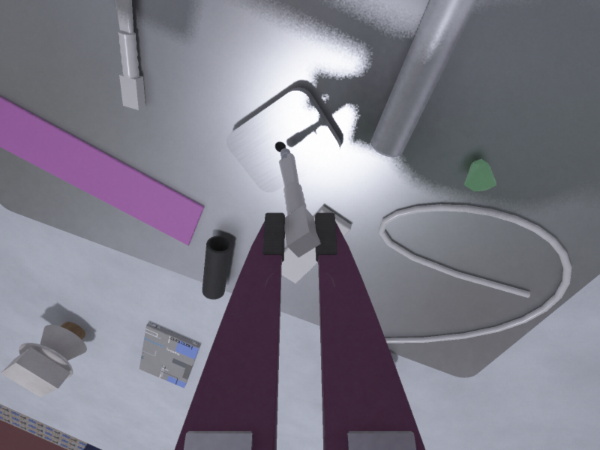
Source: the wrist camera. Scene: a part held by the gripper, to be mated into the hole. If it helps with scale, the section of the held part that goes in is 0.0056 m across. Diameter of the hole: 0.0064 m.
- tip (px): (285, 152)
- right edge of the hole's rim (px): (286, 147)
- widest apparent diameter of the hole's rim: 12 px
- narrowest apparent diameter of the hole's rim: 10 px
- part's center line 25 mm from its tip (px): (289, 173)
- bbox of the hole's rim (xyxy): [275, 141, 286, 152]
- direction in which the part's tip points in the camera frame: [-0.11, -0.57, 0.81]
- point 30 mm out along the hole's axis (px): (264, 171)
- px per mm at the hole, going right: 1.7
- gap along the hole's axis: 7.6 mm
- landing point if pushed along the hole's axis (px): (288, 147)
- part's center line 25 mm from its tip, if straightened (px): (272, 174)
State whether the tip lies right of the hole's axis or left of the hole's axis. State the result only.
right
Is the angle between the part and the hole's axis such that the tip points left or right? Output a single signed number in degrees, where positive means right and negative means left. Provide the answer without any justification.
-19
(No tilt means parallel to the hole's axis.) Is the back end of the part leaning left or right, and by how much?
Right, 19°
